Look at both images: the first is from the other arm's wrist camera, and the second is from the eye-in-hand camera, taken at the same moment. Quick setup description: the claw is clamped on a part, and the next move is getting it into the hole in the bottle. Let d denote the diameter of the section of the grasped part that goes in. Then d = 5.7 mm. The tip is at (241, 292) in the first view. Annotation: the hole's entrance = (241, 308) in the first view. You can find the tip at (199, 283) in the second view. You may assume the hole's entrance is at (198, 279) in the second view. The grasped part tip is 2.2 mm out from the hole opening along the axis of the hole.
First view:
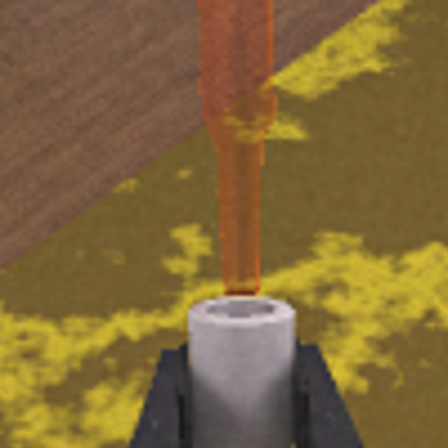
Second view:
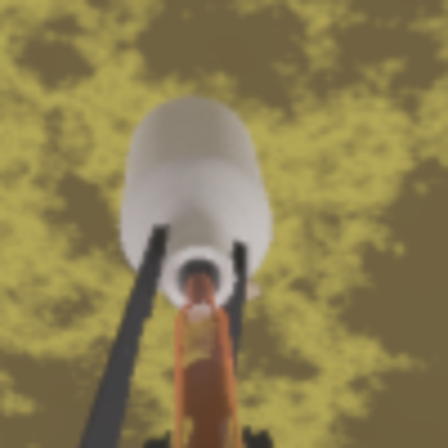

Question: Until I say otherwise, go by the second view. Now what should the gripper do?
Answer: It's lined up and straight, so push it straight in.
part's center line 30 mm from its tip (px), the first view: (236, 54)
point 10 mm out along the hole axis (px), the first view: (240, 231)
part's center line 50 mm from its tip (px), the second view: (205, 388)
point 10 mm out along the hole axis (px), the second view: (199, 297)
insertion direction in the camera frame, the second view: [0.05, -0.44, 0.90]
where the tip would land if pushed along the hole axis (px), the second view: (198, 279)
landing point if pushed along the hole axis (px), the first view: (241, 308)
